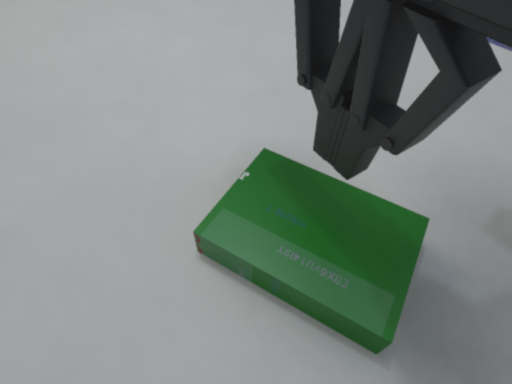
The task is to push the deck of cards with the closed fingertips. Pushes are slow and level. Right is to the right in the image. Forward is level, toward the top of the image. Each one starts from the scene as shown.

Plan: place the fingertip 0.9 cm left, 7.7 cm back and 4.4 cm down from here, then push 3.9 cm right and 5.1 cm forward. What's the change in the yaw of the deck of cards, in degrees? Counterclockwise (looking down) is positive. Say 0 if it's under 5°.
47

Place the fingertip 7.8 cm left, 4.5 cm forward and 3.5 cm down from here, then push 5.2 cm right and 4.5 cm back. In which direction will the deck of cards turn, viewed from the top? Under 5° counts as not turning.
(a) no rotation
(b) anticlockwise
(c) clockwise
a

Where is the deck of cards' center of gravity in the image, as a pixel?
[311, 235]

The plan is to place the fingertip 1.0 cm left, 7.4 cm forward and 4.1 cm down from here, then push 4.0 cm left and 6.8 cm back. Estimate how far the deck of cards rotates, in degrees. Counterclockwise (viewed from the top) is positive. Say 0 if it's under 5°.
38

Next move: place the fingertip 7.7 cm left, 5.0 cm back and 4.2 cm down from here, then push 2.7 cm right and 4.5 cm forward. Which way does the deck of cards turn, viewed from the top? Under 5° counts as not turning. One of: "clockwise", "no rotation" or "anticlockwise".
clockwise

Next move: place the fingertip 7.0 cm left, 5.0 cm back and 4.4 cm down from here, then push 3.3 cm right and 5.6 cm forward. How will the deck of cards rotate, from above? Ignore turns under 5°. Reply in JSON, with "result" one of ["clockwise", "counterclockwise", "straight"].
{"result": "clockwise"}
